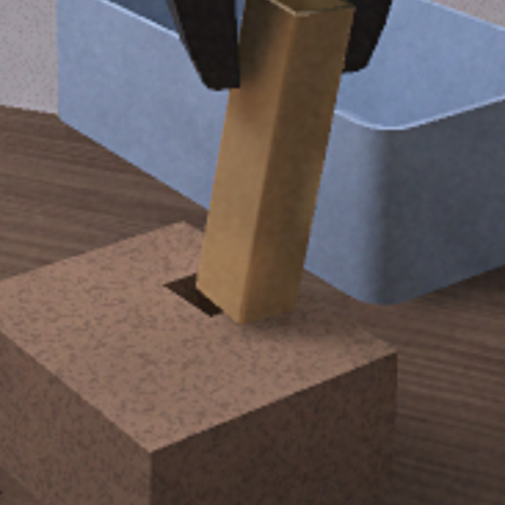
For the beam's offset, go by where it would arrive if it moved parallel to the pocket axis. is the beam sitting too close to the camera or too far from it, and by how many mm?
too close to the camera, 9.9 mm
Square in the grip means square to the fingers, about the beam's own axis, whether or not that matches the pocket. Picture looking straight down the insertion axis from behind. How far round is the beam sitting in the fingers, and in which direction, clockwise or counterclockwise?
22° counterclockwise
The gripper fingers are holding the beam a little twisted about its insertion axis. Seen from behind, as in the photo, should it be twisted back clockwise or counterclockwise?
Clockwise
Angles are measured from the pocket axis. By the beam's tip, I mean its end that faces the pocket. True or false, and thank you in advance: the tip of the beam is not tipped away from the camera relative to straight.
False
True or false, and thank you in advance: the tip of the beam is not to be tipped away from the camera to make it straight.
True
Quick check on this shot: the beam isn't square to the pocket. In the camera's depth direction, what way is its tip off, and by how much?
Away from the camera, 3°
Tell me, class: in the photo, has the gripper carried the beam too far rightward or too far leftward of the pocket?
It has carried it too far rightward.
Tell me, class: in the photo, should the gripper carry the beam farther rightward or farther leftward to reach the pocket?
It should carry it farther leftward.
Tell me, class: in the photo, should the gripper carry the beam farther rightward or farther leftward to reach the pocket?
It should carry it farther leftward.
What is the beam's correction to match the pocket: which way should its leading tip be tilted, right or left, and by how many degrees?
Right, 8 degrees
